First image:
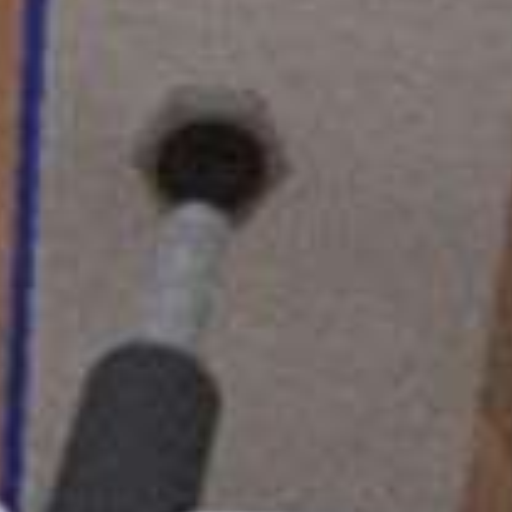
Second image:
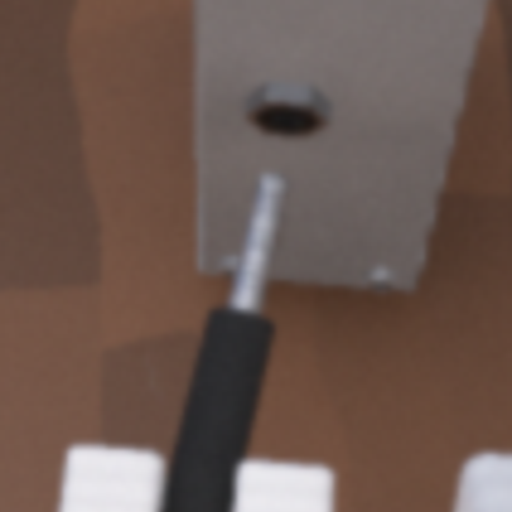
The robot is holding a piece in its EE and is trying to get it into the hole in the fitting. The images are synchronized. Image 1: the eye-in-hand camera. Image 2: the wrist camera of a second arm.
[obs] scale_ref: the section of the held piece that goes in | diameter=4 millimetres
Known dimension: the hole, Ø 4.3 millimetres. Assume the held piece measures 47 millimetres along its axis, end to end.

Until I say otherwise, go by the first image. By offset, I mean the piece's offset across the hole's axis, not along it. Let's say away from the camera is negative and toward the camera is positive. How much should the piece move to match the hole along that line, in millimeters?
-0.7 mm
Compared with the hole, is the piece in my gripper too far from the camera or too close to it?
It's too close to the camera.
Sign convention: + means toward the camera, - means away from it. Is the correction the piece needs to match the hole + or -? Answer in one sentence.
The correction is -.
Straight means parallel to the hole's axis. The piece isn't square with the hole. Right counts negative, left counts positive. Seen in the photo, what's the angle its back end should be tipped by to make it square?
-7.6°
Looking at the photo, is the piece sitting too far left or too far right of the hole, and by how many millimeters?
Too far left, 0.7 mm
